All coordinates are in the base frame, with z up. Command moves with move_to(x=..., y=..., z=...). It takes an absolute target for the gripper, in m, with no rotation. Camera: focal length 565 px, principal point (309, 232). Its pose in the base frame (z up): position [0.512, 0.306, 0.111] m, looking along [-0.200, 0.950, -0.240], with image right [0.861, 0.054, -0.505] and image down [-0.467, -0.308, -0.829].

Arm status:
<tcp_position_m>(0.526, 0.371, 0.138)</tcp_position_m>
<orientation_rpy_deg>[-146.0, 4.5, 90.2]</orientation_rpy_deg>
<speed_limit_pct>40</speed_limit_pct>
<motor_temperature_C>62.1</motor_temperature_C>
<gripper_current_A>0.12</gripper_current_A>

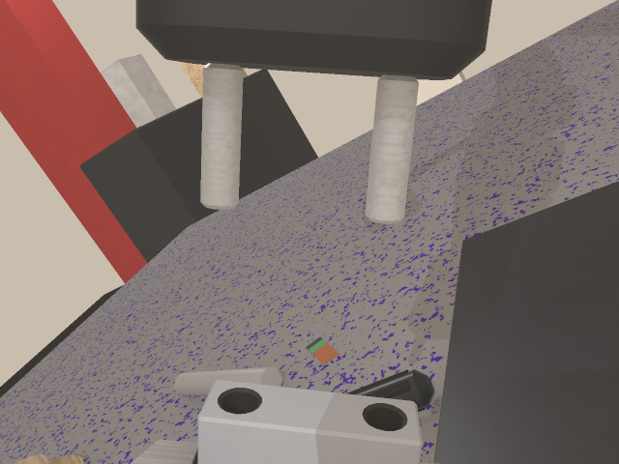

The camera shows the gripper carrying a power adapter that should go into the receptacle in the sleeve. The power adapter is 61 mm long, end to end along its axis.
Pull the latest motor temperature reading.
62.1 C
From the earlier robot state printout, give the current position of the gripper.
(0.526, 0.371, 0.138)
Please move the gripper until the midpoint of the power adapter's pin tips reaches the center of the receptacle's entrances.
move_to(x=0.514, y=0.372, z=0.114)
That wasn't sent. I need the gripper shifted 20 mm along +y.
move_to(x=0.526, y=0.391, z=0.138)
